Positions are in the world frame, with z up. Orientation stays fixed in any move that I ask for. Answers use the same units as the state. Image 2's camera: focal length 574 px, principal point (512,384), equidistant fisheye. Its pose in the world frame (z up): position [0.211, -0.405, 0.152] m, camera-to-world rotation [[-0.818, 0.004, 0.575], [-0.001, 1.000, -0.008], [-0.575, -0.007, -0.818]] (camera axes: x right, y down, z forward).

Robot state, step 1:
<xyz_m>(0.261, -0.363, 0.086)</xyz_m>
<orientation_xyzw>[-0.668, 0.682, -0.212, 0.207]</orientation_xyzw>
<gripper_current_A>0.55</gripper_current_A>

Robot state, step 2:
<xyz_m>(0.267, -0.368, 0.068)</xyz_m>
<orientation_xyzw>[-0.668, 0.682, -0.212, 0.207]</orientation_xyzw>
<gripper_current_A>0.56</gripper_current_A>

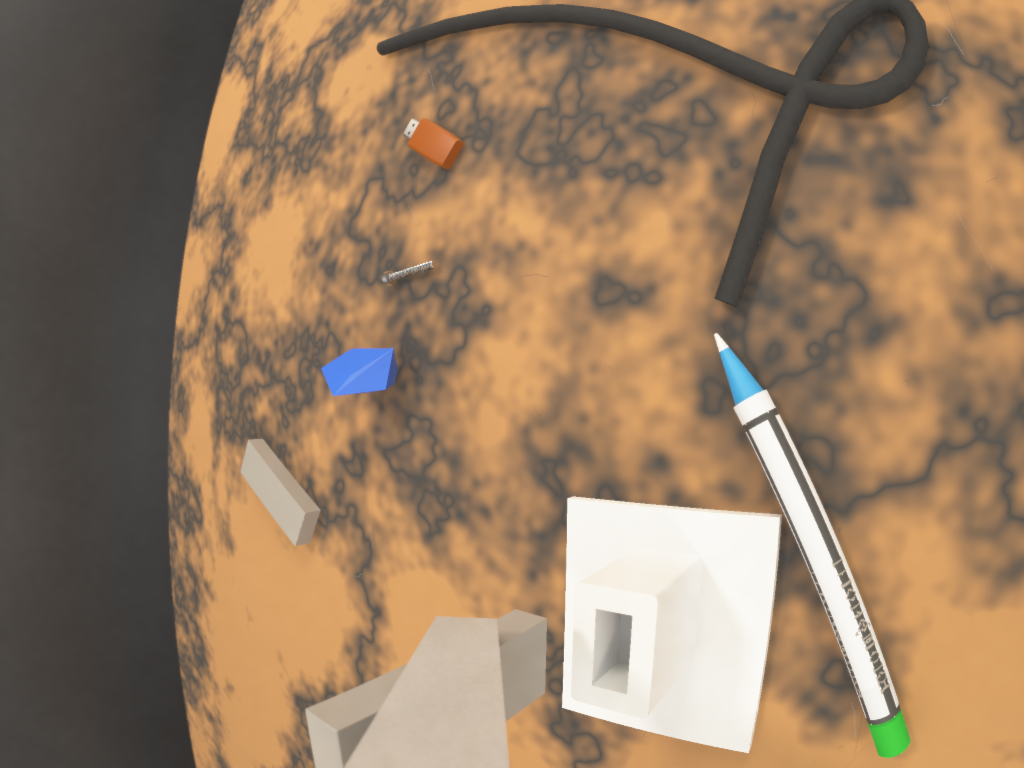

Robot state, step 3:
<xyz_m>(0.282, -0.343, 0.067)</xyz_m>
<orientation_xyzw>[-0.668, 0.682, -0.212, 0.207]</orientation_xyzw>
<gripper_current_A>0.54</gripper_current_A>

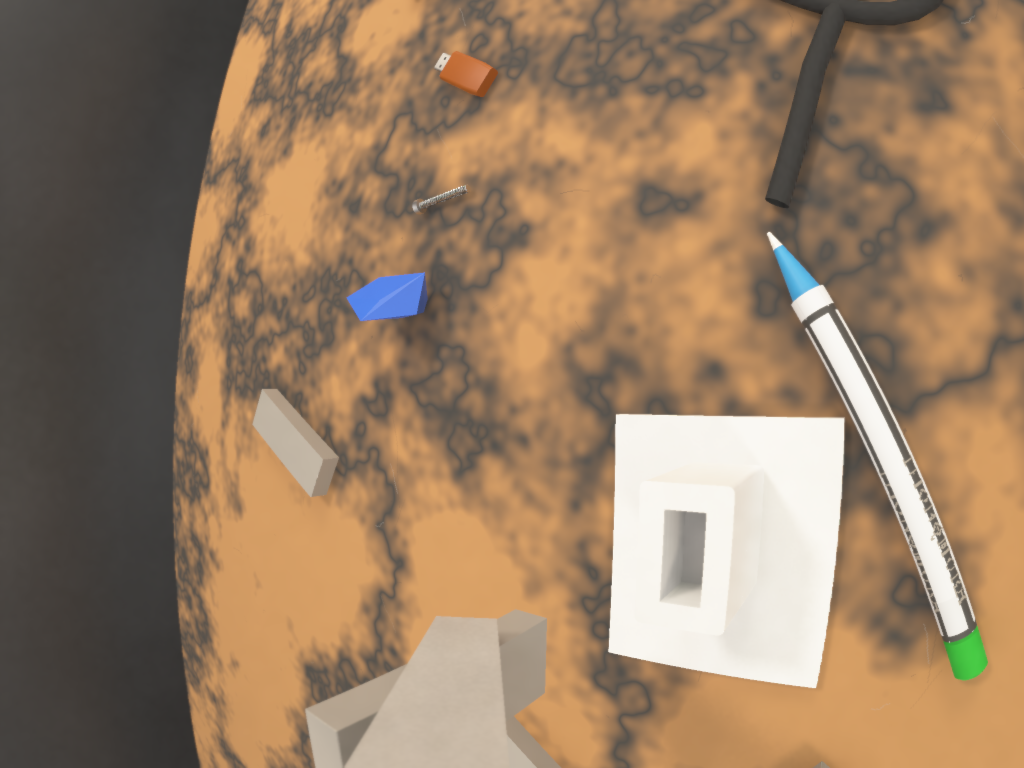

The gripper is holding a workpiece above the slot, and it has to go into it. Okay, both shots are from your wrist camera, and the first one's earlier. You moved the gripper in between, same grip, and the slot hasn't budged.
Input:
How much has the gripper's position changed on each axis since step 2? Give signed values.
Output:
(0.015, 0.025, -0.001)
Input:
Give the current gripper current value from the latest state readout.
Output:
0.54 A
